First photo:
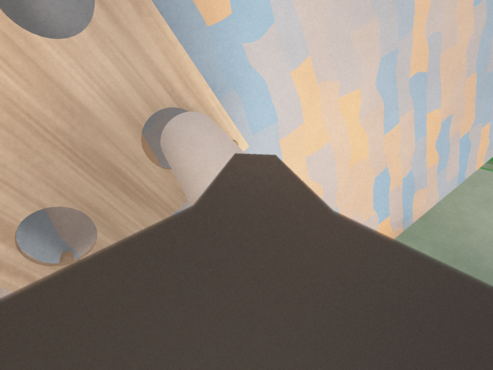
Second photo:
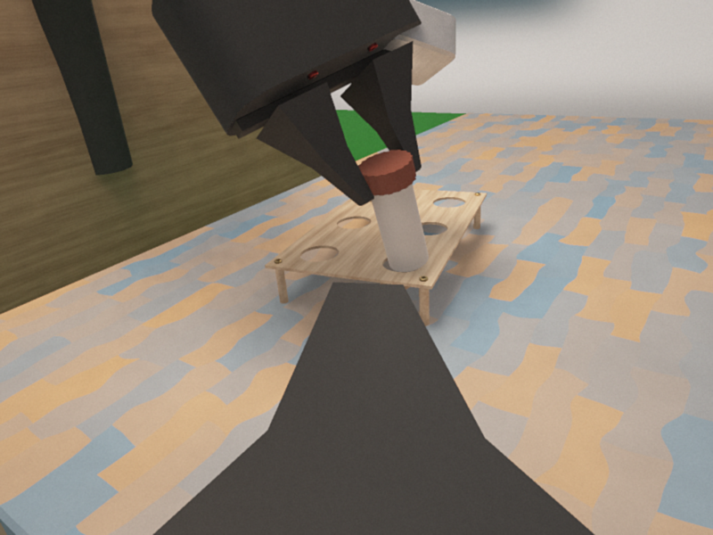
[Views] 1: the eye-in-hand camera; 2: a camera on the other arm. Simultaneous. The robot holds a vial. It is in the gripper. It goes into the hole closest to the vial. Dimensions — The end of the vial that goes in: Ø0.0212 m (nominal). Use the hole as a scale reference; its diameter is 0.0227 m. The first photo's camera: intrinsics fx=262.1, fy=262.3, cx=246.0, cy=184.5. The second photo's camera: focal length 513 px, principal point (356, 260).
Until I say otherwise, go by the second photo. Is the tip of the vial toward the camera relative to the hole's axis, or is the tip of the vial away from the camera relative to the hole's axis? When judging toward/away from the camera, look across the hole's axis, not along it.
Toward

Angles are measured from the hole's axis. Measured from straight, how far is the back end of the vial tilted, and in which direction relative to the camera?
10°, toward the camera

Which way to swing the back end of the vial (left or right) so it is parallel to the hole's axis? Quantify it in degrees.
10° right

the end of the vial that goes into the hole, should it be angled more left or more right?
left

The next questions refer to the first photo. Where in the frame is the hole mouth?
(174, 139)

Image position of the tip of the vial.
(189, 139)

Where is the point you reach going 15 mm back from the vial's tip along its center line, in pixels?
(204, 159)

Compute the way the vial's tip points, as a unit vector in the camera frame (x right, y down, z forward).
[-0.47, -0.55, 0.69]

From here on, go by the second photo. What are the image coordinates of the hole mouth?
(403, 262)

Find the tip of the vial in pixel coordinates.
(409, 261)

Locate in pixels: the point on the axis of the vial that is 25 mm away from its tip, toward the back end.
(399, 221)

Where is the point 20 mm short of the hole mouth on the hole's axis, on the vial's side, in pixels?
(401, 227)

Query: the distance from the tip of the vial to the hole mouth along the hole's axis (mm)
2.4

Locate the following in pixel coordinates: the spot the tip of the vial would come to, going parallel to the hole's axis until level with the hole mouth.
(409, 265)

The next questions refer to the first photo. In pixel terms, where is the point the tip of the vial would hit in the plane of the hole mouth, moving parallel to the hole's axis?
(188, 137)
